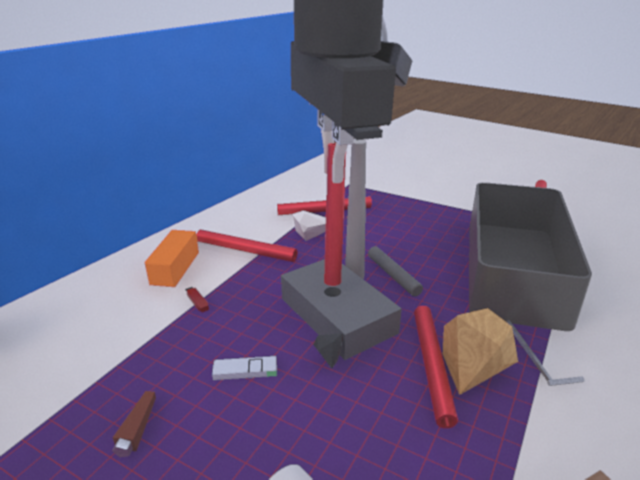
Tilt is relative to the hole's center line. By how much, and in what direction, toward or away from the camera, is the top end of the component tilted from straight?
9° away from the camera
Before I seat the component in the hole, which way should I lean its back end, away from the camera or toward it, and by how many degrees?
Toward the camera, by 9 degrees.
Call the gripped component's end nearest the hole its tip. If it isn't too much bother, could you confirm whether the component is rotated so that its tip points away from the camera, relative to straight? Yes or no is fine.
No
